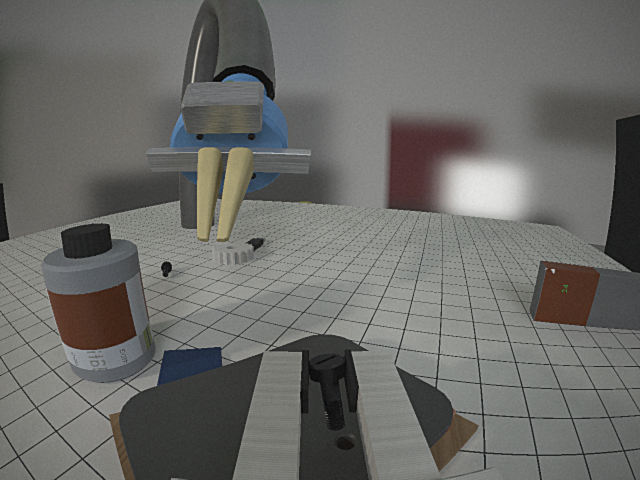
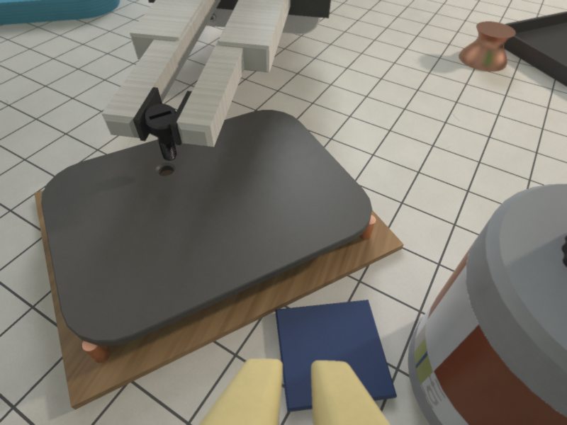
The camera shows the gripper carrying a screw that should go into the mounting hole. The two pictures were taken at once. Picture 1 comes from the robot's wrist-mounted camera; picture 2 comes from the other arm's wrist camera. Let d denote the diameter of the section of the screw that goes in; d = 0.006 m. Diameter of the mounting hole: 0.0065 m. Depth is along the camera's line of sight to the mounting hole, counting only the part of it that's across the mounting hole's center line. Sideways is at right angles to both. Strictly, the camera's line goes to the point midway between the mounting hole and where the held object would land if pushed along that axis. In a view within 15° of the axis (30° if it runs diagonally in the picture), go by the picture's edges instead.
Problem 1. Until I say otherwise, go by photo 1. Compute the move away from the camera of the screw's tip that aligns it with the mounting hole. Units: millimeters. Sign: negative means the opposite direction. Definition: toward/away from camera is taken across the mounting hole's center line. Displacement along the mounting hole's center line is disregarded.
0.6
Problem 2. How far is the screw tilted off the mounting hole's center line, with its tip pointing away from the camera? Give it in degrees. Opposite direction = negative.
-12
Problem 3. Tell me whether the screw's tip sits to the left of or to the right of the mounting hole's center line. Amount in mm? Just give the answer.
3.6 mm left
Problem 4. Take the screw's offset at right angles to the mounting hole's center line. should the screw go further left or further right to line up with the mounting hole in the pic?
further right
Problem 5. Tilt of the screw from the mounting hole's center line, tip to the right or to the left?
Right
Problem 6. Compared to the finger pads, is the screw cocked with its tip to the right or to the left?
Right
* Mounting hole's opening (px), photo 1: [345, 441]
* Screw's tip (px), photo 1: [336, 426]
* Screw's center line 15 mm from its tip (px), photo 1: [330, 387]
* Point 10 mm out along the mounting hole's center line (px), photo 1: [347, 422]
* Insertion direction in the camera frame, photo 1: [-0.01, 0.97, 0.24]
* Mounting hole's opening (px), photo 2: [165, 169]
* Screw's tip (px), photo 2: [169, 155]
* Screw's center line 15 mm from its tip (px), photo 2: [164, 132]
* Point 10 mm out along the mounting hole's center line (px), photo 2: [160, 151]
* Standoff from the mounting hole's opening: 8.4 mm
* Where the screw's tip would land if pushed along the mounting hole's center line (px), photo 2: [173, 170]
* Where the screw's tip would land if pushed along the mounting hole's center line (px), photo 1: [335, 441]
